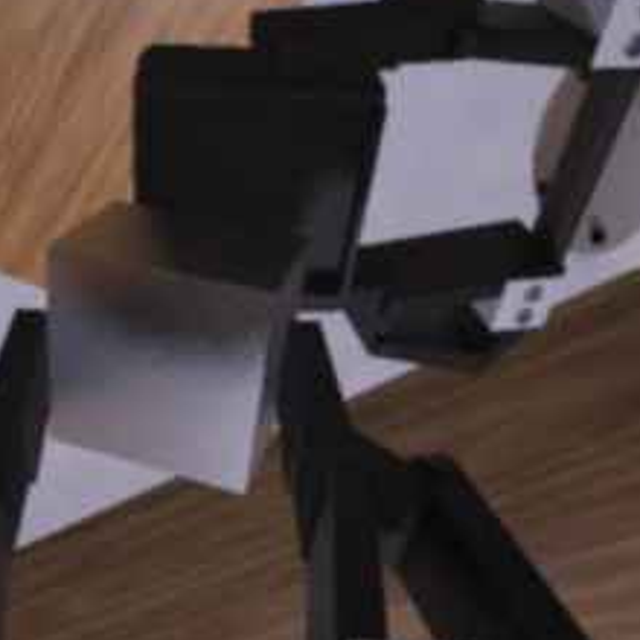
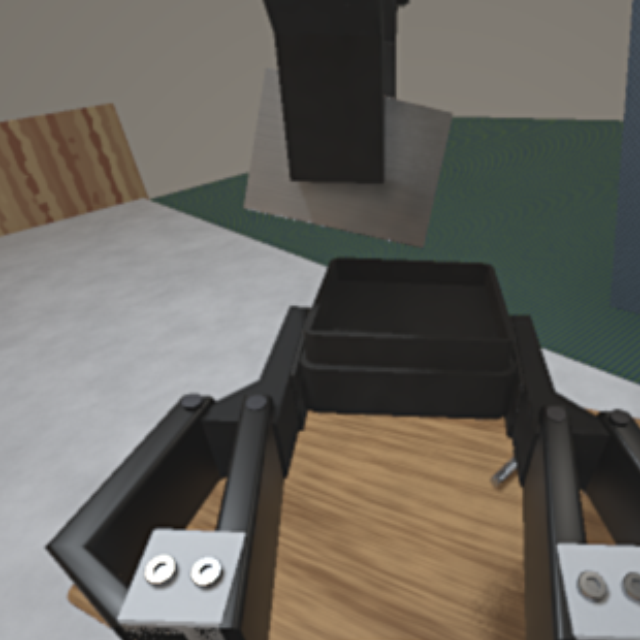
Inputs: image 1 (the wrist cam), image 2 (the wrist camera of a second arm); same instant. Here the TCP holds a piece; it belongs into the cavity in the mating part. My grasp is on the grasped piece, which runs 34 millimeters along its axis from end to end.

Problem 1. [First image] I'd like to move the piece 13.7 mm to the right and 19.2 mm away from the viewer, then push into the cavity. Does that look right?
Not yet. That move goes the wrong way. Tilt the piece's back end 18 degrees to the right and 13 degrees away from the viewer, pivoting on its leading end. Move the piece 13.7 mm to the right and 19.2 mm toward the viewer. Then guide it straight in.
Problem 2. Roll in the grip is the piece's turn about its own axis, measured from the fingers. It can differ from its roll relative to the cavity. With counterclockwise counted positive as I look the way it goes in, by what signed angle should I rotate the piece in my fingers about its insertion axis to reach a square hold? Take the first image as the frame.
2°
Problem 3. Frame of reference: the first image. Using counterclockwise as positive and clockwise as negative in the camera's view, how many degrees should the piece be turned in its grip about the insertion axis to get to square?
+2°
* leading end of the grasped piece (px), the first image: x=200, y=310
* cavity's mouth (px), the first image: x=252, y=205
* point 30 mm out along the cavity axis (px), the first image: x=260, y=275
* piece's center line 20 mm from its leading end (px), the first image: x=172, y=346
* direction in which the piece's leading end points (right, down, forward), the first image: [0.34, -0.47, 0.82]
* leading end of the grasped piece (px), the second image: x=343, y=230
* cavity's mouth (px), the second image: x=410, y=293
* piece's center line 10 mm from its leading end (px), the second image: x=350, y=196
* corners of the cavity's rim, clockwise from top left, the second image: x=336, y=258, x=487, y=264, x=508, y=338, x=309, y=330
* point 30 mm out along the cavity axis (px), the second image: x=414, y=190
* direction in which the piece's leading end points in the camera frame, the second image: [-0.22, 0.96, 0.19]
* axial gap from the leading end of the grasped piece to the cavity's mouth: 14.5 mm
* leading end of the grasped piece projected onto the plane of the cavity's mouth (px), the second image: x=345, y=275
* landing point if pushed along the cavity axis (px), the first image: x=200, y=277
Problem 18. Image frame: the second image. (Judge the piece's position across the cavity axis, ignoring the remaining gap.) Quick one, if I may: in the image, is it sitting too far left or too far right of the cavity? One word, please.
left
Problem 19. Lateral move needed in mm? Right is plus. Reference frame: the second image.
20.0 mm
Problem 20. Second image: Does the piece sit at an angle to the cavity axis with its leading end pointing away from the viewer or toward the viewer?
toward
